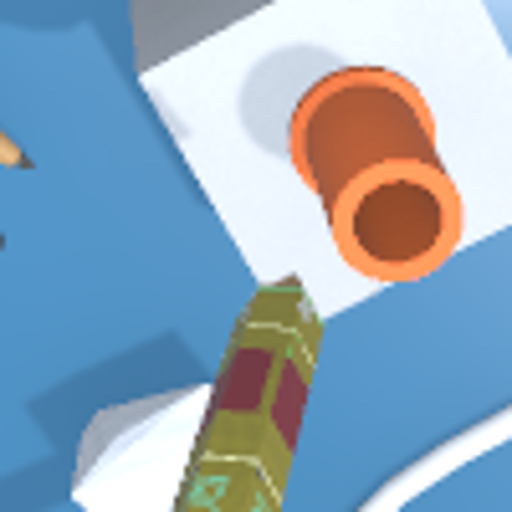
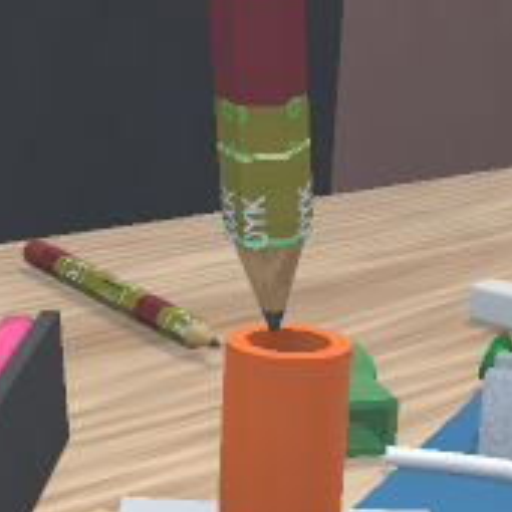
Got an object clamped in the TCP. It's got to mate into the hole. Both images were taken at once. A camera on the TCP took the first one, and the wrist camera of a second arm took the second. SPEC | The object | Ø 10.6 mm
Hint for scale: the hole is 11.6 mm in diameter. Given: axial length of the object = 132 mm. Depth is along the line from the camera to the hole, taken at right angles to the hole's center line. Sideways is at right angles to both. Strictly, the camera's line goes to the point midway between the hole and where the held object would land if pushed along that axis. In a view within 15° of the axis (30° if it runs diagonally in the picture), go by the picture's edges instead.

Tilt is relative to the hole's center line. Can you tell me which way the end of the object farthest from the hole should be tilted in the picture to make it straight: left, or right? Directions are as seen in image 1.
Right

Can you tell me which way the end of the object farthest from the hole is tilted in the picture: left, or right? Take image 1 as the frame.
Left

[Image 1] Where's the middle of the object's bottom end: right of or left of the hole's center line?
Left
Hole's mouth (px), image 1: (397, 222)
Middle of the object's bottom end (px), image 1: (293, 277)
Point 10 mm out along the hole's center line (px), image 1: (411, 252)
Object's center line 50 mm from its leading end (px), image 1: (236, 474)
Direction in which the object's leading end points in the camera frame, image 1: [0.23, -0.37, 0.90]
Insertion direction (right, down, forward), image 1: [0.00, -0.37, 0.93]
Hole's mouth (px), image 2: (289, 340)
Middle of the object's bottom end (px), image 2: (274, 330)
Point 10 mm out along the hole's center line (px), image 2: (293, 267)
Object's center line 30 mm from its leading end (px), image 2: (261, 96)
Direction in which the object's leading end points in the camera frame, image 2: [0.02, 0.95, 0.32]
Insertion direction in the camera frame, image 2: [-0.07, 0.99, 0.12]
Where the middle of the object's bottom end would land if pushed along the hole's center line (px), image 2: (272, 372)
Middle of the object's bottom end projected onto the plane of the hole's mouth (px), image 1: (289, 260)
